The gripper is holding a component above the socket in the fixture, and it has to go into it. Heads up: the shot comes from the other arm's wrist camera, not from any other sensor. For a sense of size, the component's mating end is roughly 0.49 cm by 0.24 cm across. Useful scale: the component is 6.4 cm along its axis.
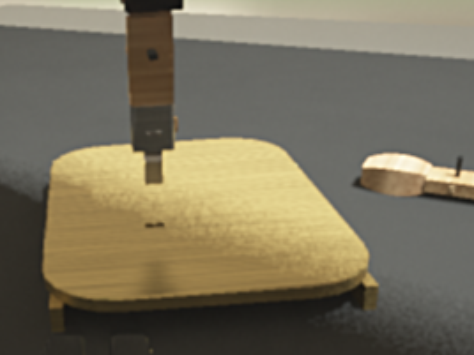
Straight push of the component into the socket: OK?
Yes. It's lined up and straight, so slide it straight in.

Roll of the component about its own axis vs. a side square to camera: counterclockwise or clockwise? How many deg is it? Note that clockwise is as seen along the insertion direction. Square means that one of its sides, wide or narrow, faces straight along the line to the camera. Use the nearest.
Unclear from this view: somewhere between 13° clockwise and 32° counterclockwise. A closer look or another angle would help.

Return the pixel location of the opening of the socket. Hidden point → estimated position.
(154, 224)

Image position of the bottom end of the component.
(153, 182)

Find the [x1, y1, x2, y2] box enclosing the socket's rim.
[144, 222, 165, 227]

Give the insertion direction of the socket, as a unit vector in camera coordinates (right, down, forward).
[0.05, 0.91, 0.41]

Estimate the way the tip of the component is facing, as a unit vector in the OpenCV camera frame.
[0.05, 0.91, 0.41]

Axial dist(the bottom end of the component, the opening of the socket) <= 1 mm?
No

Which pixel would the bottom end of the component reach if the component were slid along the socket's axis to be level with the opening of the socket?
(154, 224)

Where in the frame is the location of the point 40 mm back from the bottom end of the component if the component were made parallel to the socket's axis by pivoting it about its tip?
(149, 31)

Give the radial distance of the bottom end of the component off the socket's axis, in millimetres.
0.0 mm
